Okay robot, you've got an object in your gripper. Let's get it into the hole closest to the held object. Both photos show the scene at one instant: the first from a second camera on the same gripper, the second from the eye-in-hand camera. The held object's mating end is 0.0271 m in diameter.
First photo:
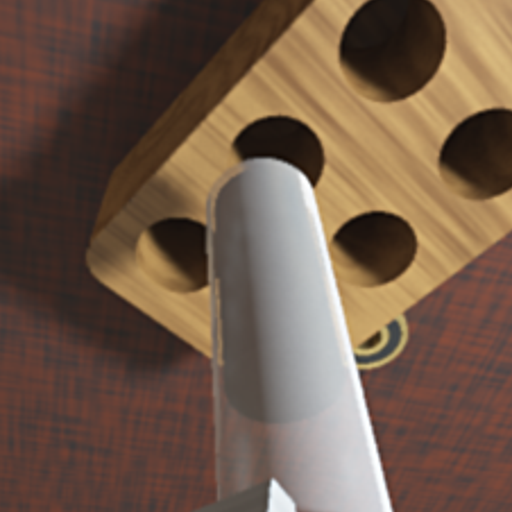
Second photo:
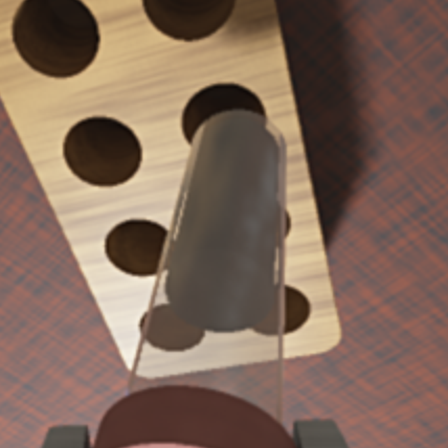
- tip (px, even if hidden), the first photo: (259, 205)
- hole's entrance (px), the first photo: (276, 162)
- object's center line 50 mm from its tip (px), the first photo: (278, 340)
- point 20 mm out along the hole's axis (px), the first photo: (279, 195)
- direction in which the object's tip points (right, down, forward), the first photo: [-0.06, -0.69, 0.72]
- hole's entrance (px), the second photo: (223, 122)
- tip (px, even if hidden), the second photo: (238, 152)
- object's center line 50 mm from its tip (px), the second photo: (223, 258)
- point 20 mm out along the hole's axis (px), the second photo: (224, 152)
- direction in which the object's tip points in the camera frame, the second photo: [0.20, -0.58, 0.79]
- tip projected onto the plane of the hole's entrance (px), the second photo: (235, 110)
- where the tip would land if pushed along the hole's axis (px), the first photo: (257, 159)
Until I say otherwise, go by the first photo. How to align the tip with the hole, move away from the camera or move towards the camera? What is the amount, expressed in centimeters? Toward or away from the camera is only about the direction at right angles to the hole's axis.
away, 0.15 cm
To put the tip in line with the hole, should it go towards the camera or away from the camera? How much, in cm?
away, 0.15 cm
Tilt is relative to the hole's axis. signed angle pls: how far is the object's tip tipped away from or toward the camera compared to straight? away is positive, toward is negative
-5°
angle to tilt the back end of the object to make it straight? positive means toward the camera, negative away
+5°
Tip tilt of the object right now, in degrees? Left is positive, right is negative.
+3°
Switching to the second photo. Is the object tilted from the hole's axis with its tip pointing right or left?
right
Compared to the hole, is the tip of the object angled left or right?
Right.
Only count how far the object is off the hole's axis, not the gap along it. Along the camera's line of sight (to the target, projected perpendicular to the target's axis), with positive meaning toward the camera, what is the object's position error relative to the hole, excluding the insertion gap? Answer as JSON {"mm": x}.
{"mm": 3.7}
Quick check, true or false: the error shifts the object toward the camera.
True
